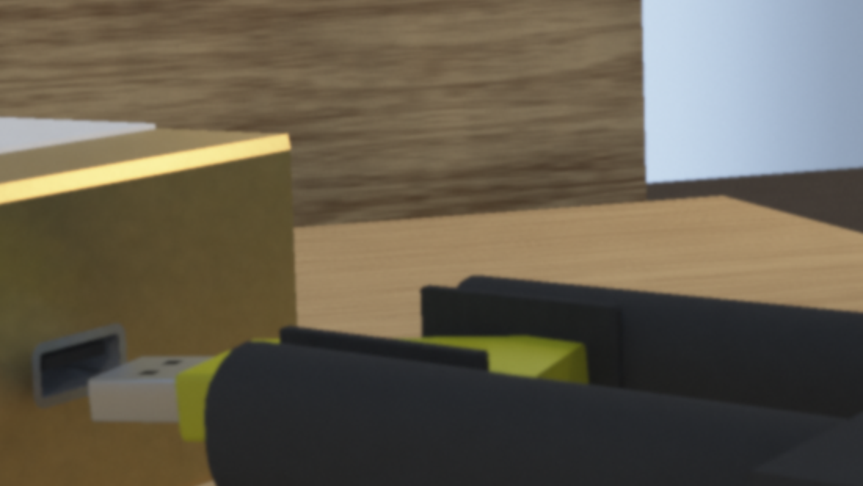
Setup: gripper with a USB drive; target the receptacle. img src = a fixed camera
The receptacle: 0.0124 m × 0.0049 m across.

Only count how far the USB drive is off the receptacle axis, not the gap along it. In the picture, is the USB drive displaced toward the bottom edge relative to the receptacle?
Yes
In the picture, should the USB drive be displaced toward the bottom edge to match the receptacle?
No
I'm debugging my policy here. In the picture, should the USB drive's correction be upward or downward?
Upward
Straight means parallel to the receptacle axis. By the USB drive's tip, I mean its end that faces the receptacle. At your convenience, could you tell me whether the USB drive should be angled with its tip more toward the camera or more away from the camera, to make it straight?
Away
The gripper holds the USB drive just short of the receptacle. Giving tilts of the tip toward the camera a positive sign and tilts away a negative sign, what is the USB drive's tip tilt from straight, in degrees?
+12°
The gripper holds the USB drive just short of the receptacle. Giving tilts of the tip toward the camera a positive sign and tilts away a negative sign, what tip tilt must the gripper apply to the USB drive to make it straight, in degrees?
-12°
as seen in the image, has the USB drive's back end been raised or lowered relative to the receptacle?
it's been raised.
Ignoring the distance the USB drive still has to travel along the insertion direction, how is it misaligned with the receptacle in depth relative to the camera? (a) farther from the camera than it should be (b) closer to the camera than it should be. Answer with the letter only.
a
